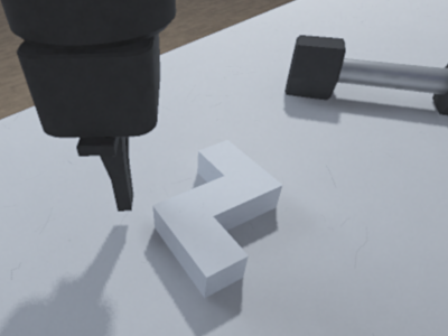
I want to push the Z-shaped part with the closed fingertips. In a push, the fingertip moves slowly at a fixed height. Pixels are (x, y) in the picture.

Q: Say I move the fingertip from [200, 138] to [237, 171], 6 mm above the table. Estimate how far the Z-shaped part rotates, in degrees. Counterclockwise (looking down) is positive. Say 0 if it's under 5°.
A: -16
